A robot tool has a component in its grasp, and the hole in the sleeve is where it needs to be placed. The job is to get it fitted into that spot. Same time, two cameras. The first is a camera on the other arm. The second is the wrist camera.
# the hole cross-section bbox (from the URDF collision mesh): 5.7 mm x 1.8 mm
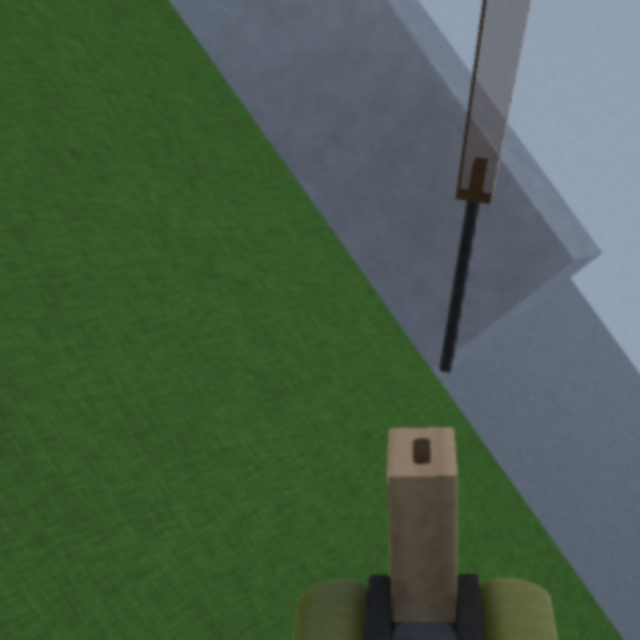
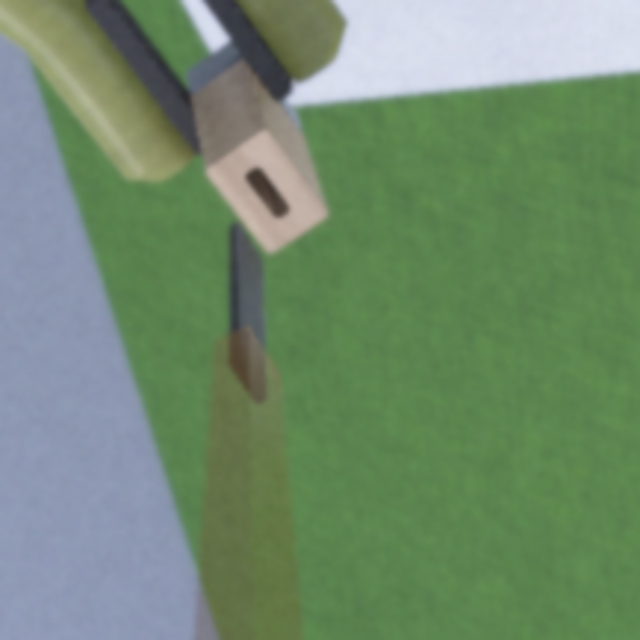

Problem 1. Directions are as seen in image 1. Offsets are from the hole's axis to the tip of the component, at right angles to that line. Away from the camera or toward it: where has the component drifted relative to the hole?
Toward it
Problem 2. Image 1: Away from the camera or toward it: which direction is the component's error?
Toward the camera.
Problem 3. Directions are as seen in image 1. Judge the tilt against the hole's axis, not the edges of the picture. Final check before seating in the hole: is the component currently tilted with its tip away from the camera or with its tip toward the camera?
It is tilted with its tip 4° toward the camera.
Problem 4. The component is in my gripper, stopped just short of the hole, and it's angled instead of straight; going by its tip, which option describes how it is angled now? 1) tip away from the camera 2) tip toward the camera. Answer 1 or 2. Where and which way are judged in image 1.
2
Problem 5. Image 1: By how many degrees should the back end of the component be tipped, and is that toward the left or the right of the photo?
9°, toward the left.
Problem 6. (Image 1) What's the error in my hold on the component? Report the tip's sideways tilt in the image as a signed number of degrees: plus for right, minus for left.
-9°
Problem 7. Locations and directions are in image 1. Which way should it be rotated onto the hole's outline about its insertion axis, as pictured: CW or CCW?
CCW
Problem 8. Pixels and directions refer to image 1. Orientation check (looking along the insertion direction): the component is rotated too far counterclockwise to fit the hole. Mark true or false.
False
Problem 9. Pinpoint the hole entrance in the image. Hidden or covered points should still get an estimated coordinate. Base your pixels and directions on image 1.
[421, 450]
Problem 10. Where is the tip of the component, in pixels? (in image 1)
[446, 364]
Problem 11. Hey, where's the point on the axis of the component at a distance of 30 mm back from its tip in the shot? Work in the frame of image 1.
[504, 20]
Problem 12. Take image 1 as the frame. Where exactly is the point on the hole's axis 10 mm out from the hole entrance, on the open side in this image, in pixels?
[420, 355]
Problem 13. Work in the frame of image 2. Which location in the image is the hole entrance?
[267, 193]
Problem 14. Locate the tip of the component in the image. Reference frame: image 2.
[246, 243]
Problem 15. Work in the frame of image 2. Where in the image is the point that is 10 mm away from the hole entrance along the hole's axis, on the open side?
[281, 244]
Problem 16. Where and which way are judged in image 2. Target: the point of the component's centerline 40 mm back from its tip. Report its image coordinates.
[250, 574]
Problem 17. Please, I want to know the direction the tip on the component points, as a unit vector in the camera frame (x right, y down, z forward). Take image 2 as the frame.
[0.03, -0.71, 0.70]
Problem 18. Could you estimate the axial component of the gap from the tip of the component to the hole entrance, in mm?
9.9 mm
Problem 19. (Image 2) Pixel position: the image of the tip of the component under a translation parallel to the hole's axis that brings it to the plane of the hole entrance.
[234, 192]
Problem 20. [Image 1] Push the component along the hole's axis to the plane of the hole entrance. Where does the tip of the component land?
[446, 459]
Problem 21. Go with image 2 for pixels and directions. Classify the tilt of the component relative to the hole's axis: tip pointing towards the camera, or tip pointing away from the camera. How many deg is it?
Towards, 7°
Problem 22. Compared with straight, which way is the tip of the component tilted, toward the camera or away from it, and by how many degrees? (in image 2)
Toward the camera, 7°
